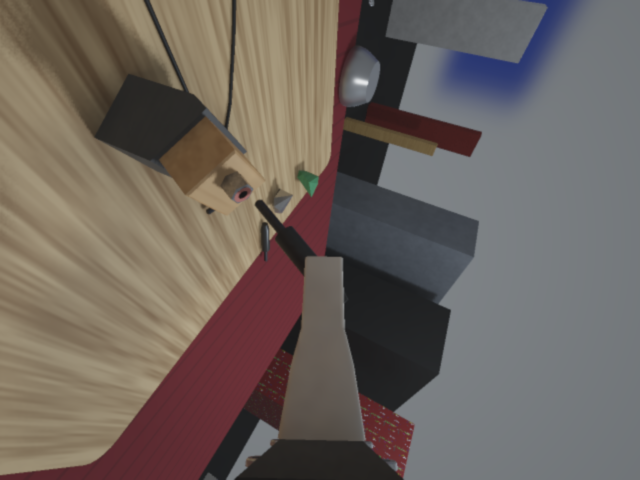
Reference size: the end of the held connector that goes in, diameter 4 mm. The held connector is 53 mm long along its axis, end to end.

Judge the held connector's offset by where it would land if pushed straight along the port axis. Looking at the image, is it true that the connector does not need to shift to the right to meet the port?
Yes

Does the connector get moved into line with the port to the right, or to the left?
left

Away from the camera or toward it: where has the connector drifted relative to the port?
Away from it

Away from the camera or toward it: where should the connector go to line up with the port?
Toward it
